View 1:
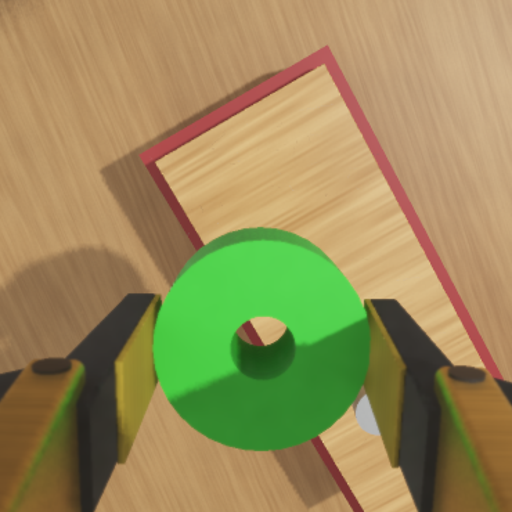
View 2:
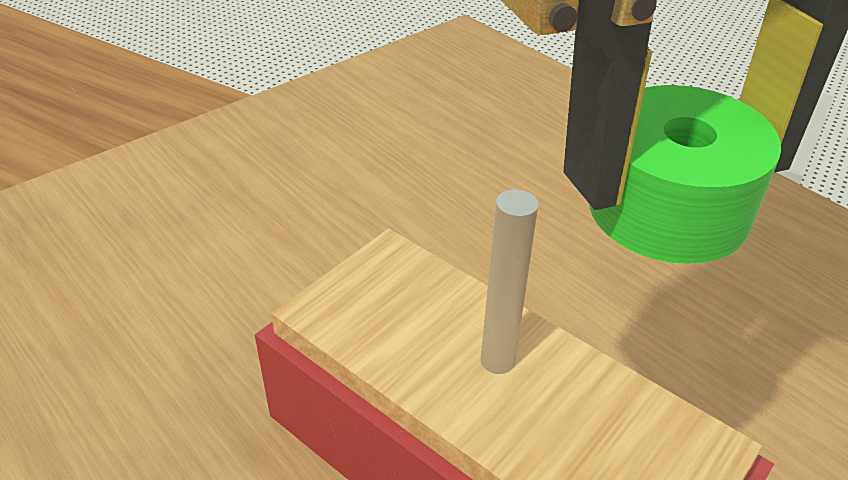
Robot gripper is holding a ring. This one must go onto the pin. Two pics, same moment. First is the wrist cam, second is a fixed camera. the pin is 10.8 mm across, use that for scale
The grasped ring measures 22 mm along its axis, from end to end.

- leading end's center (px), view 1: [260, 318]
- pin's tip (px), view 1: [379, 412]
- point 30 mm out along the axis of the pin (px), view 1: [405, 477]
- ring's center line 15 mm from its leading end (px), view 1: [262, 338]
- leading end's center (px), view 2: [668, 208]
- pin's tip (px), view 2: [517, 202]
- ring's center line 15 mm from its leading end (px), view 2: [682, 157]
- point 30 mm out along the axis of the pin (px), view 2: [529, 100]
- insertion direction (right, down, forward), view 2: [-0.02, 0.75, 0.66]
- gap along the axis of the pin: 10 mm
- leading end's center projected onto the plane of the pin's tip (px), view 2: [659, 240]
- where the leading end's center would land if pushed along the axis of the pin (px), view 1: [260, 306]
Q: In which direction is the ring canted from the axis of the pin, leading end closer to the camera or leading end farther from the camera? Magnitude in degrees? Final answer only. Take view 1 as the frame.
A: 1° farther
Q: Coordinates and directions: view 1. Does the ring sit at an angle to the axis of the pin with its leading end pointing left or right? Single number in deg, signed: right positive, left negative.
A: -2
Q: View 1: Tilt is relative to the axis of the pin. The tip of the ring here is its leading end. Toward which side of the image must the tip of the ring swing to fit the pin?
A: Right
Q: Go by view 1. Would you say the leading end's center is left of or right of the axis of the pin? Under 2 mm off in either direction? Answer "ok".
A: left
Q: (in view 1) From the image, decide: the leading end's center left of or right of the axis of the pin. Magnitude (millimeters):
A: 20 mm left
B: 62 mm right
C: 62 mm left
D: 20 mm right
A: A
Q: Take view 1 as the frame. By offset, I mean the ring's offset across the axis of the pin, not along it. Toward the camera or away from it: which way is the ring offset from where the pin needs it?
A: Toward
